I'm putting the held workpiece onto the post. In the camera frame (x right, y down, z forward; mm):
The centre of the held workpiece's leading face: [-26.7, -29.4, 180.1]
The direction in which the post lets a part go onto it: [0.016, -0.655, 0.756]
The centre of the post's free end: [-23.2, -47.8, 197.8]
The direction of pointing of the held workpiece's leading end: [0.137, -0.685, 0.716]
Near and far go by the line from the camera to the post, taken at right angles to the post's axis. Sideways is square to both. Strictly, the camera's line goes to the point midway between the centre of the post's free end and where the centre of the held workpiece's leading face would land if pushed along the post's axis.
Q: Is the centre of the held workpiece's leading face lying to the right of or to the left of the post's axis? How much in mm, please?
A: 2.3 mm left

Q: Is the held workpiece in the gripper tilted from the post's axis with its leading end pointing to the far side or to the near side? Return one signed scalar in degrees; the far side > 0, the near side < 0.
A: -5

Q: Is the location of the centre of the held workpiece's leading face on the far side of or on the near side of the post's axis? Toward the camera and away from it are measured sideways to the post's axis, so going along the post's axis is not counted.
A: far side

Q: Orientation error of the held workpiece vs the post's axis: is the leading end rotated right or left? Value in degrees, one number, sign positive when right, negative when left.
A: 6
